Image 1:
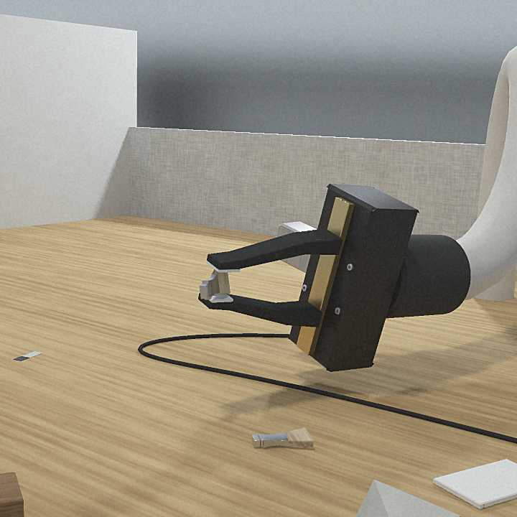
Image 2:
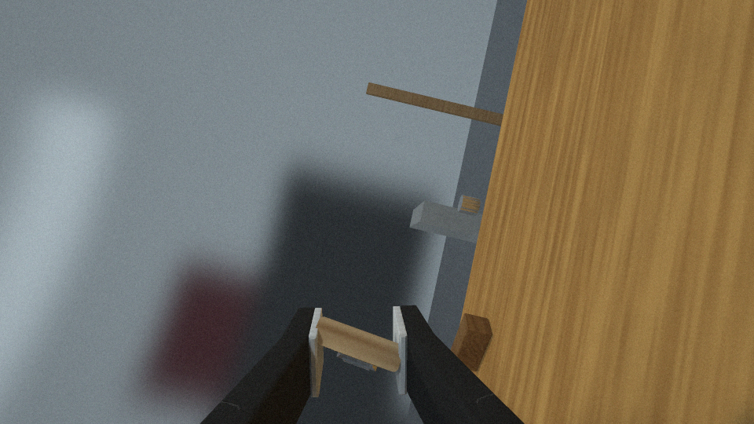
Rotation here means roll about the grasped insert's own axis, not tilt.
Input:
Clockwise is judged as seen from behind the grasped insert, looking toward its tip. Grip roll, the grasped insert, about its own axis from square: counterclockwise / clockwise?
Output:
Clockwise

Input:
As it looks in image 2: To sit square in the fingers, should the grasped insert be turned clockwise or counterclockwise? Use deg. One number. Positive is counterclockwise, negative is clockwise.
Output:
+21
